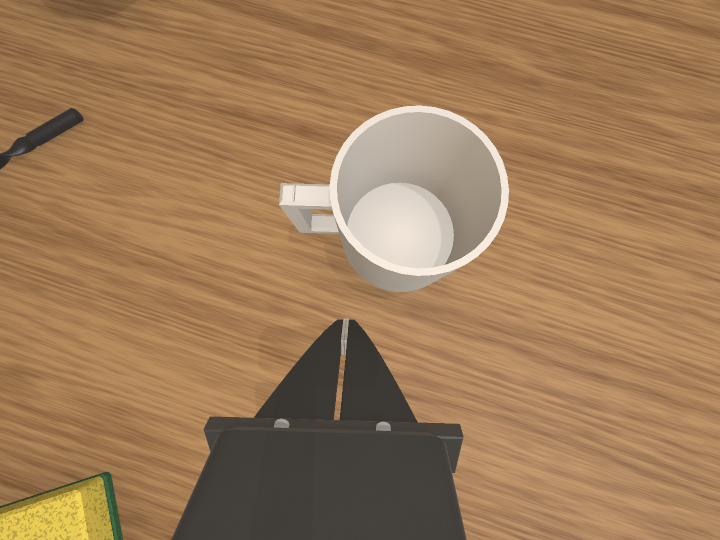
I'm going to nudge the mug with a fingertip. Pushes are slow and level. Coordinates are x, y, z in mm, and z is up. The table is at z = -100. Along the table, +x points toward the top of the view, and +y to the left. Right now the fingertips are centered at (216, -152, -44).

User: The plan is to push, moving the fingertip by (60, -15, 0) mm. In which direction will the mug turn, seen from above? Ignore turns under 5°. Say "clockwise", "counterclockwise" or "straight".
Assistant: clockwise

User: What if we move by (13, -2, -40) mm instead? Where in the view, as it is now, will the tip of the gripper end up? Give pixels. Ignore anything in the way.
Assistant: (352, 305)

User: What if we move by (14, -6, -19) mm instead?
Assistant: (358, 301)

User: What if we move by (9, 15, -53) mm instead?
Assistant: (329, 311)

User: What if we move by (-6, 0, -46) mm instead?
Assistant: (349, 333)
